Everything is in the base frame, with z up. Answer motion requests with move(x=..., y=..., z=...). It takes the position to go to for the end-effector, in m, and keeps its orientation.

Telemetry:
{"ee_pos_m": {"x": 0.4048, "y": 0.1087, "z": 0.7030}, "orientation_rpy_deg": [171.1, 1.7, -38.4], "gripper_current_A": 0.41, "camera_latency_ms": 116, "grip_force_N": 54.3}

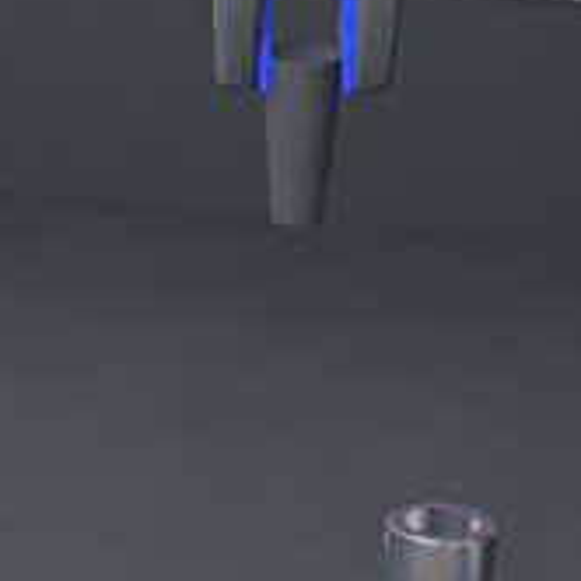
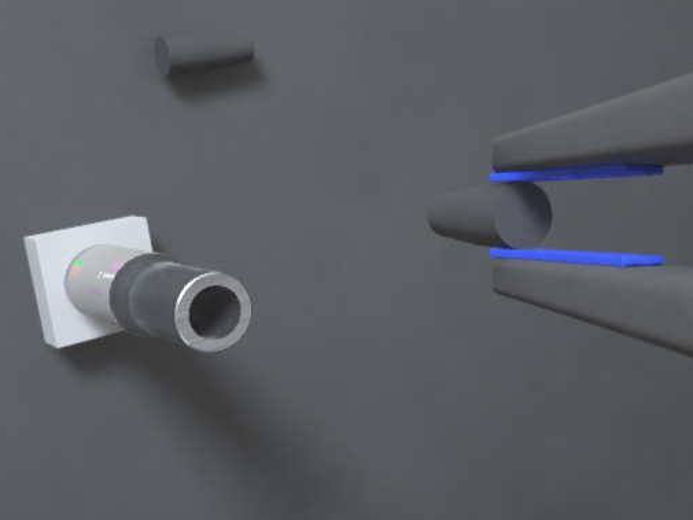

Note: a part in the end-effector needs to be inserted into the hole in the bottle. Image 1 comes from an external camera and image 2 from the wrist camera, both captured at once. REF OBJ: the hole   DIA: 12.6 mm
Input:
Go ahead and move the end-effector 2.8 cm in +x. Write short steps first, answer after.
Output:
Now at {"x": 0.4048, "y": 0.1087, "z": 0.7030}
Move by {"x": 0.0280, "y": 0.0000, "z": 0.0000}
x: 0.4048 + 0.0280 = 0.4328
y: 0.1087 + 0.0000 = 0.1087
z: 0.7030 + 0.0000 = 0.7030
Answer: move(x=0.4328, y=0.1087, z=0.7030)
